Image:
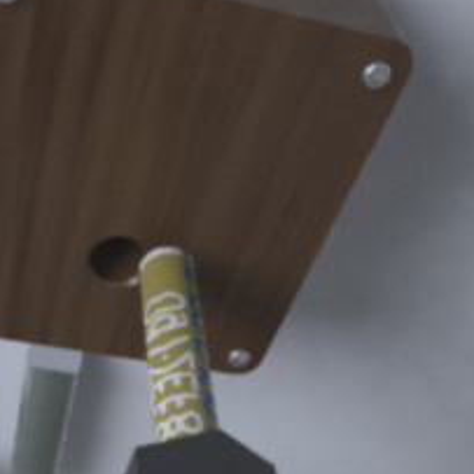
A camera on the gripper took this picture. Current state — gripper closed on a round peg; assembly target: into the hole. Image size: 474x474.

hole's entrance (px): [118, 262]
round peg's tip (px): [166, 269]
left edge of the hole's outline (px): [90, 265]
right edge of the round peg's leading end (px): [193, 266]
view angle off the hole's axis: 38°
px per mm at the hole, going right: 5.4
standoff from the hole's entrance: 4.0 mm
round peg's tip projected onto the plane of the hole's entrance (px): [164, 255]
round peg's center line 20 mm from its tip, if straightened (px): [176, 345]
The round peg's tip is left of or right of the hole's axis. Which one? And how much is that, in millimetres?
8.6 mm right
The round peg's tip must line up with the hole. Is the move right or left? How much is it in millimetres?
8.6 mm left
